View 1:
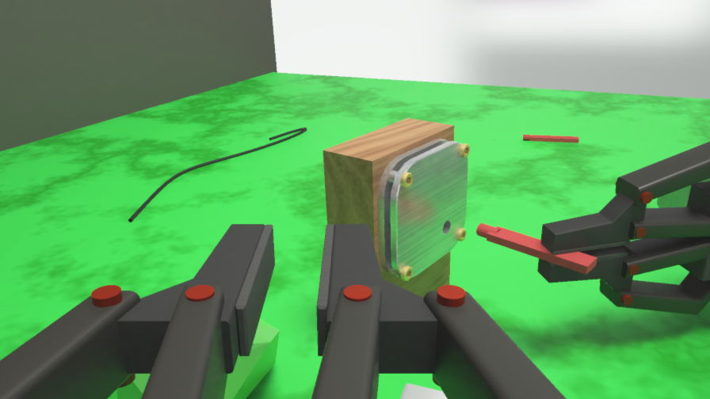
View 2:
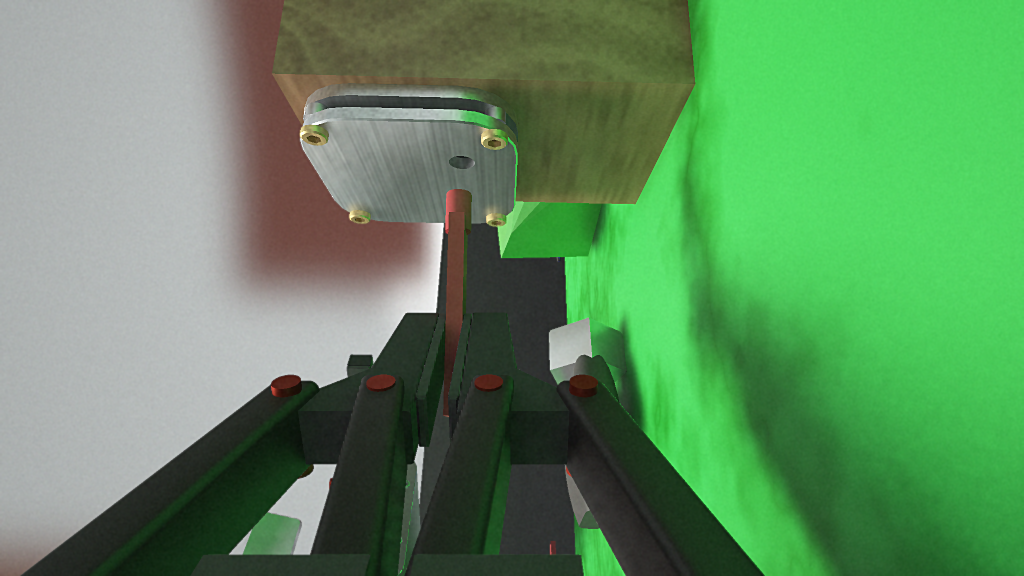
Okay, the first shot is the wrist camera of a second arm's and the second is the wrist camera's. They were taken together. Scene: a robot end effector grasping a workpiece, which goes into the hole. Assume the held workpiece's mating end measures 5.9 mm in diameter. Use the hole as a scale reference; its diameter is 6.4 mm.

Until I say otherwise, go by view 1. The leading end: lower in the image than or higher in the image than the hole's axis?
higher
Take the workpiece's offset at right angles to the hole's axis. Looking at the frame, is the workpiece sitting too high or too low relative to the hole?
Too high
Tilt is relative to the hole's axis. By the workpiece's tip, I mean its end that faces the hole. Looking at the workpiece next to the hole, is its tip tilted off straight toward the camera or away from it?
Its tip is tilted off away from the camera.
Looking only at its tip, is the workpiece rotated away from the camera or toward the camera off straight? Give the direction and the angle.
Away from the camera, 3°
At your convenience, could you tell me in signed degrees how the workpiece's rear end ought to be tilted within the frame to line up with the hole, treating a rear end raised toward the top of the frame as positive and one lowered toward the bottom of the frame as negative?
+3°
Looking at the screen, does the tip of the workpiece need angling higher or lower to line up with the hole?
Lower
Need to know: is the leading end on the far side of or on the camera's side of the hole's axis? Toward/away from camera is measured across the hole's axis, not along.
far side
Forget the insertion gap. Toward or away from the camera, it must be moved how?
Toward the camera
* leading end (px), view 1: (479, 229)
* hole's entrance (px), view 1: (446, 227)
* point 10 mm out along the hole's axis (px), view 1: (466, 232)
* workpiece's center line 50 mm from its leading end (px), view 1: (591, 265)
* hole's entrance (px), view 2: (461, 162)
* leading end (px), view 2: (459, 193)
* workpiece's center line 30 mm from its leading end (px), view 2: (456, 321)
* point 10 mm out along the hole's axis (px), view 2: (459, 198)
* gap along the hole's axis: 12.4 mm
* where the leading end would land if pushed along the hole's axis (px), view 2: (461, 146)
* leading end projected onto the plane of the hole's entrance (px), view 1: (455, 222)
